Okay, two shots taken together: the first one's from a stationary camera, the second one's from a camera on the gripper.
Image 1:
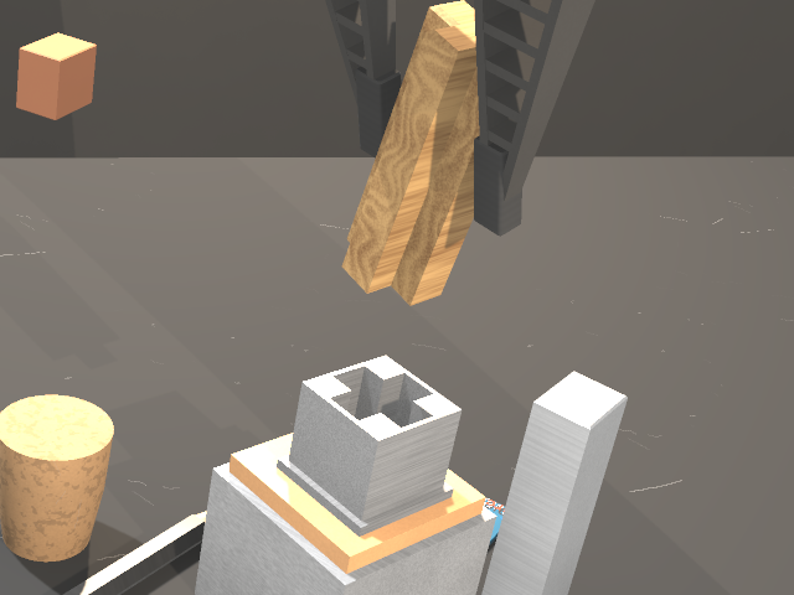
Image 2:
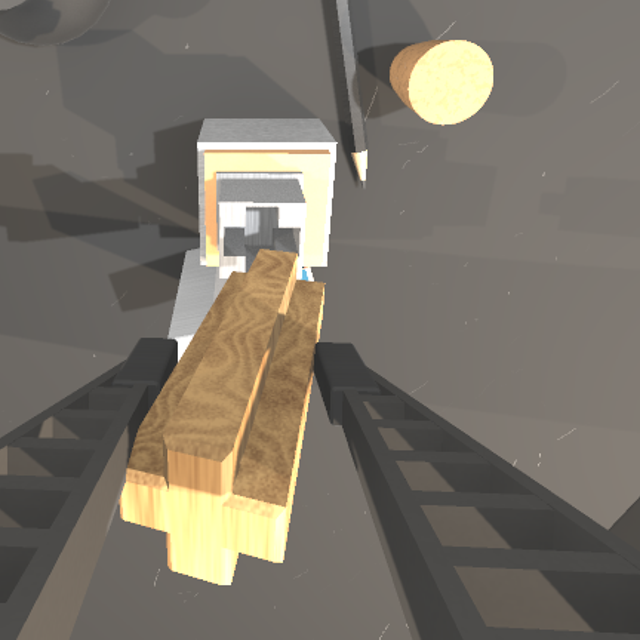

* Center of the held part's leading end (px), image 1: x=392, y=270
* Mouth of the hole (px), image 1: x=382, y=395
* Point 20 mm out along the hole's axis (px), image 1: x=396, y=329
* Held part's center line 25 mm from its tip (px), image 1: x=422, y=192
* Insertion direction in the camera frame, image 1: [-0.18, 0.87, 0.46]
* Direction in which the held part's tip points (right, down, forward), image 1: [-0.29, 0.71, 0.64]
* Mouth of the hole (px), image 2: x=261, y=241
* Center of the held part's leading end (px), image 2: x=277, y=291
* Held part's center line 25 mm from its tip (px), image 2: x=259, y=342
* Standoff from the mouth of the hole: 36 mm
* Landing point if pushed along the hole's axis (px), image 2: x=269, y=234
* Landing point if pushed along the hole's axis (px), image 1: x=367, y=393
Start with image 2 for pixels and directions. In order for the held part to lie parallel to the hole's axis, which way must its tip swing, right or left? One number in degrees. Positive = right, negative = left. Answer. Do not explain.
-13
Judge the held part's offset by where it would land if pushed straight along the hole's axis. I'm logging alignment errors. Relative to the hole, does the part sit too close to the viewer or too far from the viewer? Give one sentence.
It sits too close to the viewer.
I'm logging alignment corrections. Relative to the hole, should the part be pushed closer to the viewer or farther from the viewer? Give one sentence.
It should be pushed farther from the viewer.
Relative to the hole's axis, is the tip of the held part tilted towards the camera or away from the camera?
Away
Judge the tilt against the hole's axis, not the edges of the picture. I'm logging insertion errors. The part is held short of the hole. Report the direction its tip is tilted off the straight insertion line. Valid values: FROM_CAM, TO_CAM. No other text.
FROM_CAM
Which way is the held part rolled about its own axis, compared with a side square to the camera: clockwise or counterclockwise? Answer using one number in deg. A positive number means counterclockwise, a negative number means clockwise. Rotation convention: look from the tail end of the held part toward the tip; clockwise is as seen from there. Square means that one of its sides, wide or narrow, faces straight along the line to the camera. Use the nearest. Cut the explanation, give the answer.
15
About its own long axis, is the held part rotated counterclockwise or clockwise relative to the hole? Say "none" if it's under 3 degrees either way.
none
